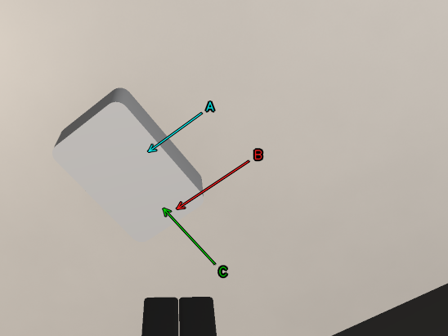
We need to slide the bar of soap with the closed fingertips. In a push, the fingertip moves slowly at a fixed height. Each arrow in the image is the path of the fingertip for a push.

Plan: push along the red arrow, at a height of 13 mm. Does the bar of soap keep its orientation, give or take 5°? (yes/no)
no
